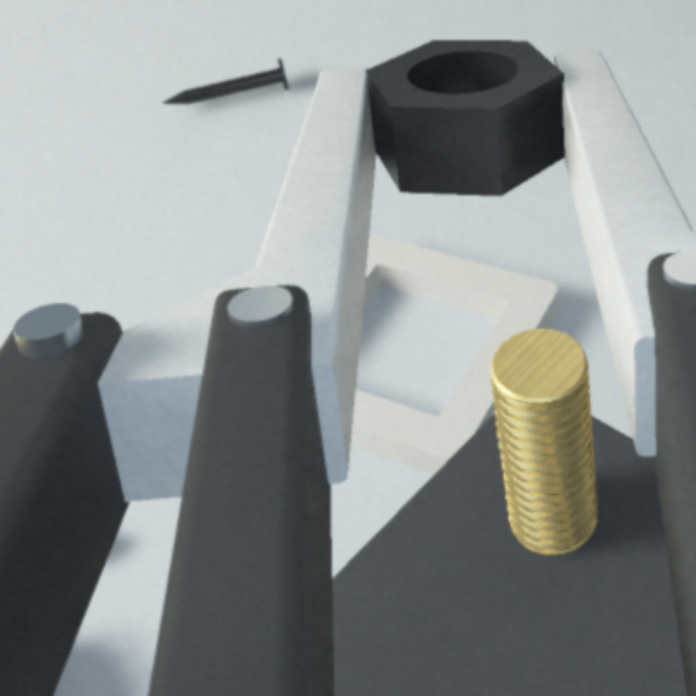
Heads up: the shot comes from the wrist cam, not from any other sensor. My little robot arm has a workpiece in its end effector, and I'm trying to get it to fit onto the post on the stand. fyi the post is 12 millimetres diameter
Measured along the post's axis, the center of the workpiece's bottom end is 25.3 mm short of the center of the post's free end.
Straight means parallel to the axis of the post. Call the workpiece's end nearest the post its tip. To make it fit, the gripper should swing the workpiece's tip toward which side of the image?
Right

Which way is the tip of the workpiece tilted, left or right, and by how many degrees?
Left, 2 degrees

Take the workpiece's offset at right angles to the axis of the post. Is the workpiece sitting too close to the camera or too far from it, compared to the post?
Too far

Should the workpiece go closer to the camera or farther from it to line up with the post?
Closer

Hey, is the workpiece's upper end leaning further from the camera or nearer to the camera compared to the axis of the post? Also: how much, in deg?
Further, 11°

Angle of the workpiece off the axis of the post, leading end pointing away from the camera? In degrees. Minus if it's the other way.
-11

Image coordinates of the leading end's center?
(469, 155)

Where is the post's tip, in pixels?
(538, 362)

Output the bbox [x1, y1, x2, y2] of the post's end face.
[490, 326, 587, 400]

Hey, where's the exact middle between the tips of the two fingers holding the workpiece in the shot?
(464, 102)

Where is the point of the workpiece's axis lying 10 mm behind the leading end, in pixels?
(463, 73)

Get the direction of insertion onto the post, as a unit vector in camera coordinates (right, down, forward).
[0.09, 0.82, 0.56]

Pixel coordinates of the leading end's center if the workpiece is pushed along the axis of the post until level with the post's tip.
(490, 315)

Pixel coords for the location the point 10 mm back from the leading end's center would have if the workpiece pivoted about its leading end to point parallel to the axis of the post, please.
(460, 82)

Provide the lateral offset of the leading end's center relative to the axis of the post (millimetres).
10.0 mm
